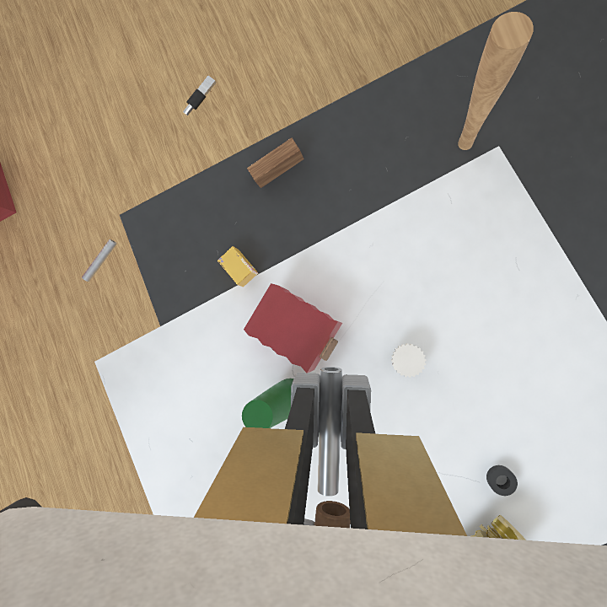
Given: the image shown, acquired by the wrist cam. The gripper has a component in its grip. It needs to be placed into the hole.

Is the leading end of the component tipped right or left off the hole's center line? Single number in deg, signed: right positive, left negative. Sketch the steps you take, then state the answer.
Leading end at (328, 490)
50 mm back along its center line: (331, 369)
If it were straight, that would be at (341, 367)
The difference has a component of 9.6 px left
At about 2.53 px/mm, that's 9.6 / 2.53 = 3.8 mm
Its tail end leans asin(3.8 / 50) = 4° that way, so its leading end points right
Answer: 4
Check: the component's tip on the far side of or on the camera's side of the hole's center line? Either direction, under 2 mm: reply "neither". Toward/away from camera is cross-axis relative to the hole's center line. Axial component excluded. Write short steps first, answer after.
Leading end at (328, 490), hole at (333, 509)
Gap along the axis ≈ 8.9 mm
Pushed straight in, it lands at (325, 511)
Its miss has a component of 4.1 px towards the camera
Scale that way ≈ 1.24 px/mm
Offset = 4.1 / 1.24 = 3.3 mm
Answer: camera's side
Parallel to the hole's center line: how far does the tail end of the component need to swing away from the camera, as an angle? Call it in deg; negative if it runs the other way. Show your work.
If it were straight, the component would be seen about 65° from end-on
It's seen about 60° from end-on
Its tail end leans 65 - 60 = 5° towards the camera, so its leading end points away from the camera
Answer: 5
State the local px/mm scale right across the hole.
2.5
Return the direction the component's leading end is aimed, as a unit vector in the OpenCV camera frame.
[-0.02, 0.99, 0.10]
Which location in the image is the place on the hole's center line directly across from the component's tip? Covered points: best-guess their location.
(336, 487)
